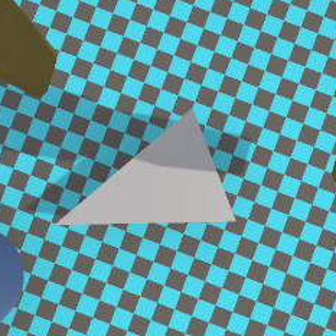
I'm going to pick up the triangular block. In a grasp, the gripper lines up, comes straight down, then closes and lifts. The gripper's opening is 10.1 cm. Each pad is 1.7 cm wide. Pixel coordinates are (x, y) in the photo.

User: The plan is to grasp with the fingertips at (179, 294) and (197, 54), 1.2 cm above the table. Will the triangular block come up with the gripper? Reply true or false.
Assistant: true
